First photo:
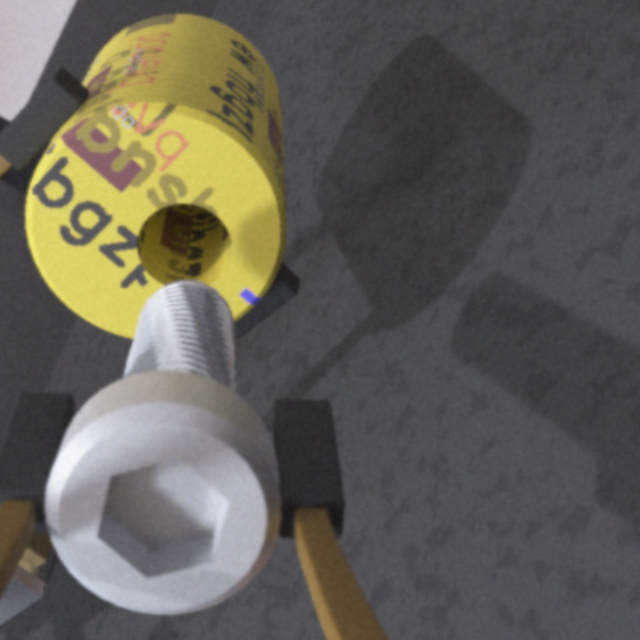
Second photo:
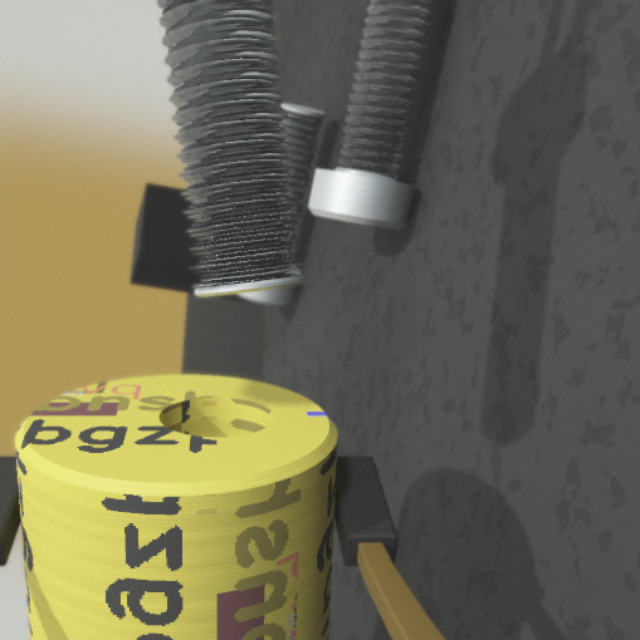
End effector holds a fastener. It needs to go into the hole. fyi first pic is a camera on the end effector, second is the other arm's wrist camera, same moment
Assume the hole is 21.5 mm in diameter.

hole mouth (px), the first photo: (184, 247)
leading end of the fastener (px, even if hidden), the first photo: (187, 325)
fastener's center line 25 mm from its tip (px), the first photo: (182, 366)
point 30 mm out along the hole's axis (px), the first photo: (174, 312)
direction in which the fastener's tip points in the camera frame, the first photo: [0.00, -0.30, 0.96]
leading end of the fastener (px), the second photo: (250, 290)
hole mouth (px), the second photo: (216, 416)
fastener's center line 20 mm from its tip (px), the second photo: (236, 174)
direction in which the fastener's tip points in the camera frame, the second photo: [0.12, 0.99, 0.11]
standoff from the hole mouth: 24.3 mm
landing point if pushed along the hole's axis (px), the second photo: (248, 421)
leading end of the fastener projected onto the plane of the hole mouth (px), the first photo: (194, 272)
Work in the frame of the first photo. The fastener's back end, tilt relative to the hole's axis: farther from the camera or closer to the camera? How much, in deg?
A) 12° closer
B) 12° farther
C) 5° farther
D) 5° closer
A
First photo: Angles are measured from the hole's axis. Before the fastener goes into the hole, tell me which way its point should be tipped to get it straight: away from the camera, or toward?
Toward
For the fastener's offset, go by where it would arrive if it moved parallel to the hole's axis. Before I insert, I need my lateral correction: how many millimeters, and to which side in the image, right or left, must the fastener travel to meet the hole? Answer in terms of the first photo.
3.1 mm, left
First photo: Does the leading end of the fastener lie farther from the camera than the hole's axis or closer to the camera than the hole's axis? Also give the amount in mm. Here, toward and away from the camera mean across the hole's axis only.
5.7 mm farther
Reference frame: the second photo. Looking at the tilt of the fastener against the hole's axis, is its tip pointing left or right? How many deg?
7° right
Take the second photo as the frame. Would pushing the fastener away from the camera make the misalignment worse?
No
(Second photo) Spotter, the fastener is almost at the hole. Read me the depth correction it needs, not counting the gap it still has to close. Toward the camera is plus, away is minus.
-2.8 mm
